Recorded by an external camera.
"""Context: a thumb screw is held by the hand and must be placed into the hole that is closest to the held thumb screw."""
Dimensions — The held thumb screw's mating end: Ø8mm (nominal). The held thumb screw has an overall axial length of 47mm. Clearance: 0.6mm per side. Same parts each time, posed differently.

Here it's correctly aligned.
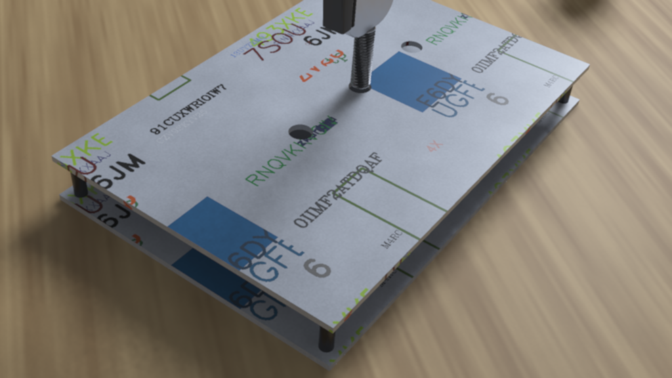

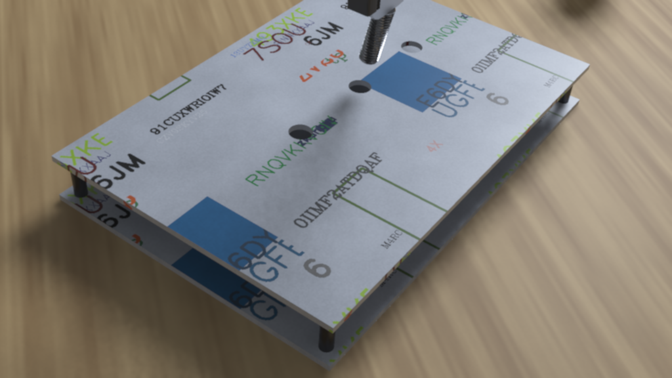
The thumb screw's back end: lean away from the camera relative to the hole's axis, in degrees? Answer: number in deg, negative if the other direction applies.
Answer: -8

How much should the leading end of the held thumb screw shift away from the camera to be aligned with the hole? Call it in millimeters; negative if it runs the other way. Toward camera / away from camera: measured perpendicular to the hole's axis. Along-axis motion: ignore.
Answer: -3.6

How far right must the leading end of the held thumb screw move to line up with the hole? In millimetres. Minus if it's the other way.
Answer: -2.2
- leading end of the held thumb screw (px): (368, 58)
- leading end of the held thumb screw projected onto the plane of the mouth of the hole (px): (365, 81)

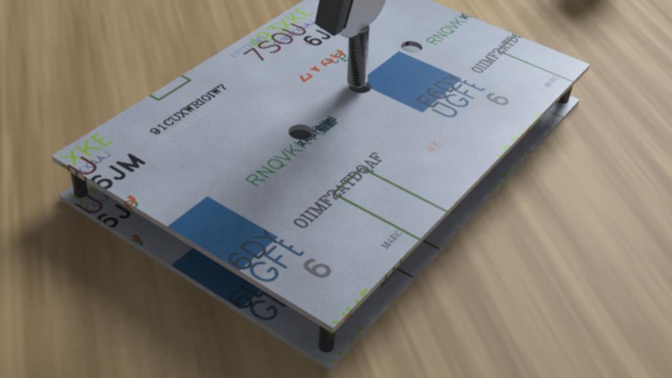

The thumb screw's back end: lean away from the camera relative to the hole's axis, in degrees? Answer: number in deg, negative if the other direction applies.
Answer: -2

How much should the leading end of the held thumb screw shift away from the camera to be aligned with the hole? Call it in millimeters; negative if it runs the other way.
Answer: +0.4

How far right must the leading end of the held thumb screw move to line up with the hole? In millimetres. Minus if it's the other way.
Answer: +1.2
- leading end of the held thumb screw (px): (357, 82)
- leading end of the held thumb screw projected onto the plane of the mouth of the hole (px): (356, 86)

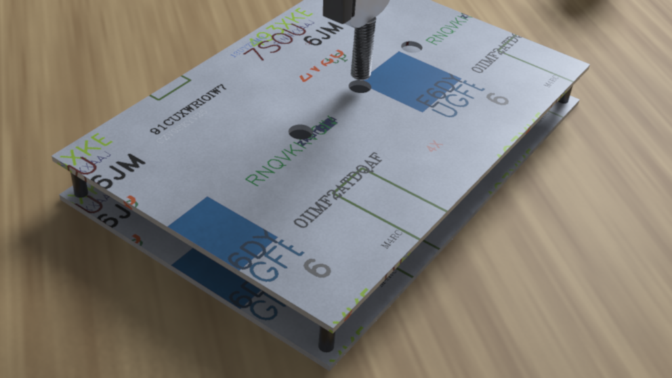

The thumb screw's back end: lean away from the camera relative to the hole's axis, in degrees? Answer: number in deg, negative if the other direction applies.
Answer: 0

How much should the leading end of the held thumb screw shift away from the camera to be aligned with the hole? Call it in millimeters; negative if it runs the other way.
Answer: +0.2

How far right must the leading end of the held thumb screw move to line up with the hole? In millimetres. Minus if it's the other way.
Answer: +0.2
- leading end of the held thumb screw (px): (360, 75)
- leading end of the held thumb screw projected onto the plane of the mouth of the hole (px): (359, 86)

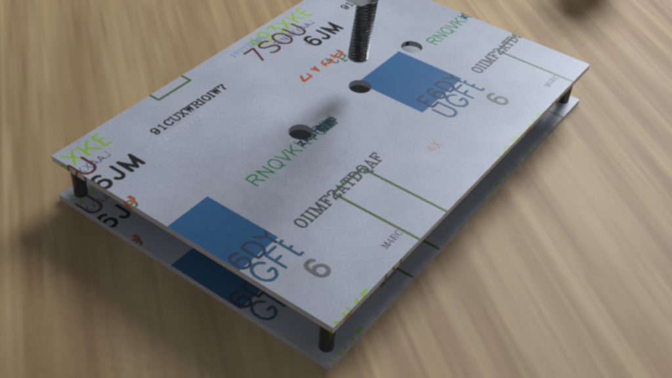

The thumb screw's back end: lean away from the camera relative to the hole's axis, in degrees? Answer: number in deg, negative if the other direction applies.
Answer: +3

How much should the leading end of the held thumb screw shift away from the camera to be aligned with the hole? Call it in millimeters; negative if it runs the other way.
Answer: -1.3

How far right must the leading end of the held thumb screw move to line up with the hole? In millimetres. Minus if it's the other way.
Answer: +2.0
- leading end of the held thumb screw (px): (357, 58)
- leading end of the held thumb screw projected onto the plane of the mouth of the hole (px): (355, 84)

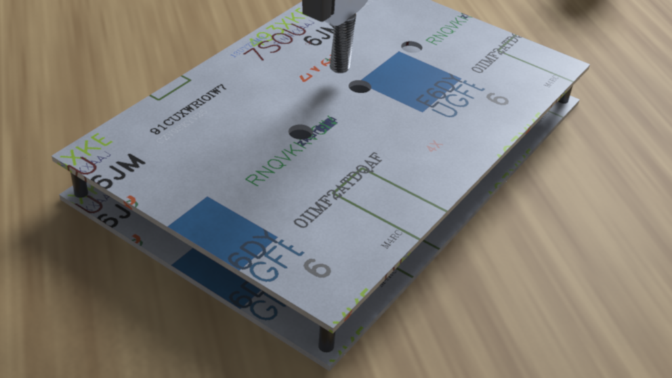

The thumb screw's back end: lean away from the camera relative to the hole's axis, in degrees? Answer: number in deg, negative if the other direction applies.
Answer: -5

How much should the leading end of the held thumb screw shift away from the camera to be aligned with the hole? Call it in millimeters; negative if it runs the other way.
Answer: -2.6

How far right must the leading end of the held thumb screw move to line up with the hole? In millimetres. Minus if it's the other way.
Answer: +8.6
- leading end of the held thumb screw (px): (339, 67)
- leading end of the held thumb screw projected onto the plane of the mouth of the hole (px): (338, 80)

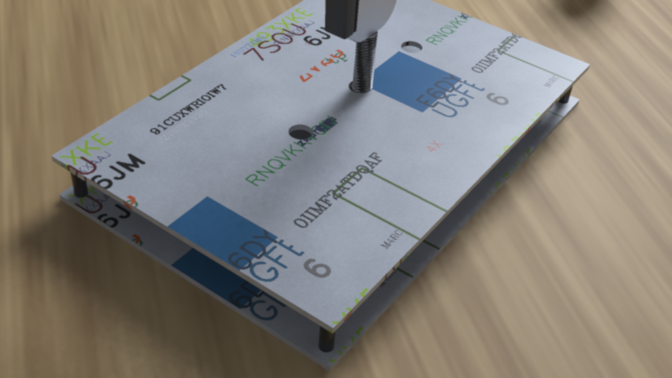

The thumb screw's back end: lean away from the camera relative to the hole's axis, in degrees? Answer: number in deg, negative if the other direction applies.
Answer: 0

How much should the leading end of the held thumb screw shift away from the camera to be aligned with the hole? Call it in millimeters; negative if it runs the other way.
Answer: +1.1

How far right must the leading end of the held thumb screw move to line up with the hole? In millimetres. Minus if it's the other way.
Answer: -0.9
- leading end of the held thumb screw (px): (362, 88)
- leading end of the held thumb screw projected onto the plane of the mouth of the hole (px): (362, 88)

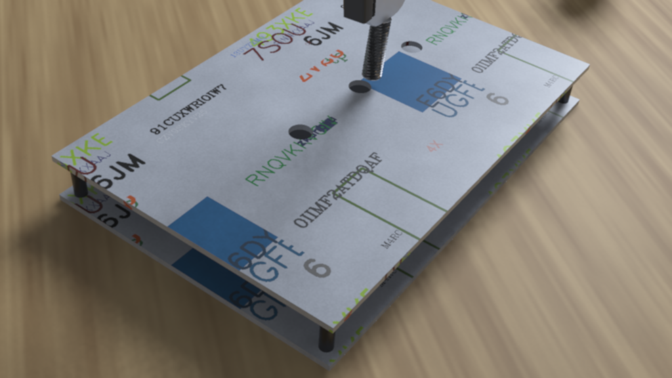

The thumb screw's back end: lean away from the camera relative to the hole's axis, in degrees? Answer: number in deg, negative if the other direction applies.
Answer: +3

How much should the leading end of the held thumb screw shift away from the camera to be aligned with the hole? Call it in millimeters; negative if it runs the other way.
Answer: -2.3

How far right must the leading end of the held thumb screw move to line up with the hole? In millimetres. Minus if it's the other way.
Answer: -4.1
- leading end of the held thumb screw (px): (371, 75)
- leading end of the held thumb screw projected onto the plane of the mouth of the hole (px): (370, 84)
